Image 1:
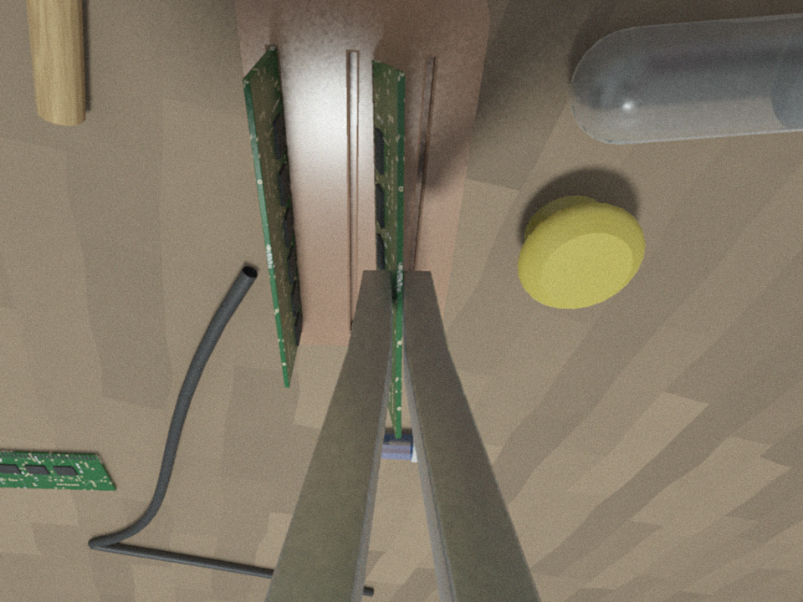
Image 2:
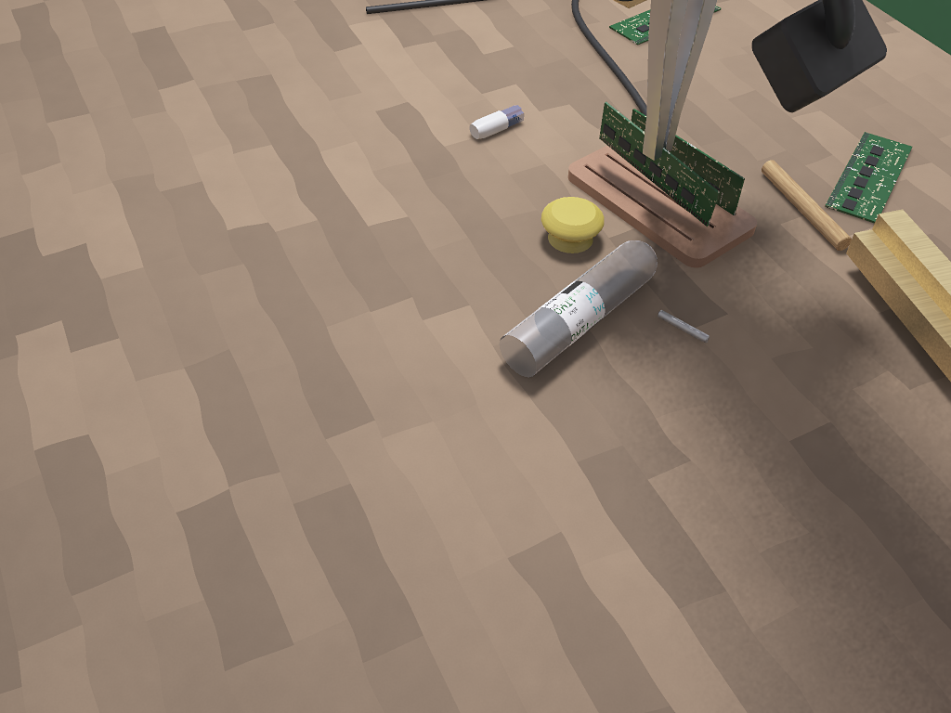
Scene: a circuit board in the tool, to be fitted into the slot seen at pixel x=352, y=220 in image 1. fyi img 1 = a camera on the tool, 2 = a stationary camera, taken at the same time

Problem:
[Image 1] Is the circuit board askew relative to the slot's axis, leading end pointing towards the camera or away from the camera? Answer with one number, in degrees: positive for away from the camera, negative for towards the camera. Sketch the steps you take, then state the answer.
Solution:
Leading end at (377, 239)
30 mm back along its center line: (396, 285)
If it were straight, that would be at (375, 302)
The difference has a component of 16.5 px towards the camera
At about 3.09 px/mm, that's 16.5 / 3.09 = 5.3 mm
Its back end leans asin(5.3 / 30) = 10° that way, so its leading end points away from the camera
Answer: 10
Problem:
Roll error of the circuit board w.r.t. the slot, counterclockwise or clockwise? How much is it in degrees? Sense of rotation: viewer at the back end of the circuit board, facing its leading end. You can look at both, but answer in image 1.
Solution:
Counterclockwise, 2 deg
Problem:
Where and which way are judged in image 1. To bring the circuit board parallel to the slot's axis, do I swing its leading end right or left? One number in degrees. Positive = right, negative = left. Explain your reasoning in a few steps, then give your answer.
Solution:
Leading end at (377, 239)
30 mm back along its center line: (396, 285)
If it were straight, that would be at (375, 302)
The difference has a component of 19.0 px right
At about 3.96 px/mm, that's 19.0 / 3.96 = 4.8 mm
Its back end leans asin(4.8 / 30) = 9° that way, so its leading end points left
Answer: 9
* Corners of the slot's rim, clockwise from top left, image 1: (348, 61), (356, 61), (355, 328), (349, 328)
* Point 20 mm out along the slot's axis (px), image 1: (348, 256)
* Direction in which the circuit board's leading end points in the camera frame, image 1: [-0.20, -0.50, 0.85]
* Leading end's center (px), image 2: (652, 181)
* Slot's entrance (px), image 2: (658, 189)
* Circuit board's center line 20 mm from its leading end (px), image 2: (657, 161)
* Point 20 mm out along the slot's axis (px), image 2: (663, 164)
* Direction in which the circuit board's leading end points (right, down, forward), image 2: [0.01, 0.47, 0.88]
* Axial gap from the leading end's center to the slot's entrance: 10.6 mm
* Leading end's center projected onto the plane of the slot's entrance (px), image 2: (649, 193)
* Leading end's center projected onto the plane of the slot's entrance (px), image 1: (378, 221)
